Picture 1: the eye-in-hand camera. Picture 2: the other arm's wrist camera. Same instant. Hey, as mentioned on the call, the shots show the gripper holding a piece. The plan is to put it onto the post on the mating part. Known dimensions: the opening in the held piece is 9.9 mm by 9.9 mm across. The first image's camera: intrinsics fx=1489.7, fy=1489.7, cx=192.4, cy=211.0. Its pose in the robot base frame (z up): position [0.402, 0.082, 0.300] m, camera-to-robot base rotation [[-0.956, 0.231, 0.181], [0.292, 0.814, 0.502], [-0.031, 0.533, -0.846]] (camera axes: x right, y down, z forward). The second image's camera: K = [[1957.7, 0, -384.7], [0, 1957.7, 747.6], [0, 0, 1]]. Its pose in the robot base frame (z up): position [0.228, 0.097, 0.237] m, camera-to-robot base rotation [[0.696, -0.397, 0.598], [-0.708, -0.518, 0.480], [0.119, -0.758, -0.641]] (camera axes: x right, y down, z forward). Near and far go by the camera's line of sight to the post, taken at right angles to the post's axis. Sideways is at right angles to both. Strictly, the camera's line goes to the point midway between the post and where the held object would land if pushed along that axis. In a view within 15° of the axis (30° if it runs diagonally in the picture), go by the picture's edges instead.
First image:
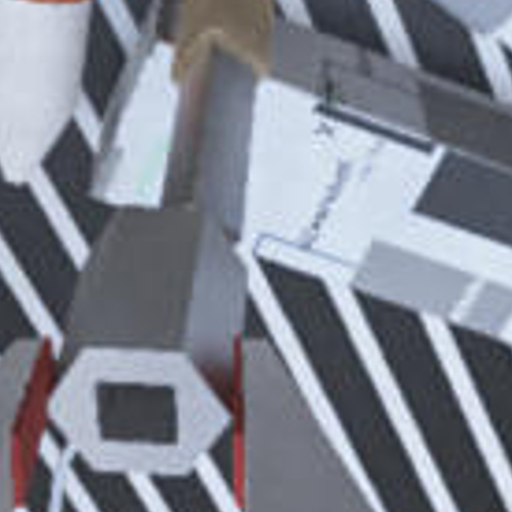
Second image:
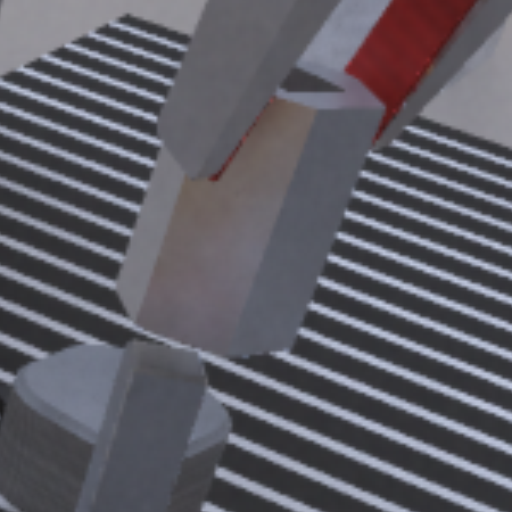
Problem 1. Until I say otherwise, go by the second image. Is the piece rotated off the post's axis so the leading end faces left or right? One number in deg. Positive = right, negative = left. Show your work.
Leading end at (200, 320)
30 mm back along its center line: (287, 78)
If it were straight, that would be at (279, 76)
The difference has a component of 7.8 px right
At about 8.96 px/mm, that's 7.8 / 8.96 = 0.9 mm
Its tail end leans asin(0.9 / 30) = 2° that way, so its leading end points left
=> -2

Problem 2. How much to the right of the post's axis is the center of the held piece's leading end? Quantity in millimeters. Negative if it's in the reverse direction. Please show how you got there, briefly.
Leading end at (200, 320), post at (168, 358)
Gap along the axis ≈ 4.5 mm
Pushed straight on, it lands at (189, 354)
Its miss has a component of 19.5 px right
Scale that way ≈ 8.23 px/mm
Offset = 19.5 / 8.23 = 2.4 mm
=> 2.4

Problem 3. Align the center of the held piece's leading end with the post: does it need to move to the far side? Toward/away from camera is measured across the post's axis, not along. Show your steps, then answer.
The second image: leading end at (200, 320), post at (168, 358)
The first image: leading end at (166, 264), post at (197, 244)
Let g be the gap along the axis, d the offset away from the second image's camera, and s the offset to the right in the second image
s ≈ 2.4 mm
In the second image it looks 5.3 mm out along the axis: 0.93 g + 0.36 d = 5.3
In the first image it looks -3.9 mm across the axis (right is positive): -0.68 d - 0.73 s = -3.9
Solving: g = 4.5 mm, d = 3.2 mm
=> no
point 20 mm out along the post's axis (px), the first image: (185, 337)
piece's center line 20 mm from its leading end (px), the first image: (147, 358)
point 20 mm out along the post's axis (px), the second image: (217, 202)
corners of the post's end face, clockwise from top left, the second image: (132, 339), (197, 351), (204, 377), (138, 365)
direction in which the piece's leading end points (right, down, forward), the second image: [-0.16, 0.80, 0.58]
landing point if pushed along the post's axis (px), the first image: (169, 244)
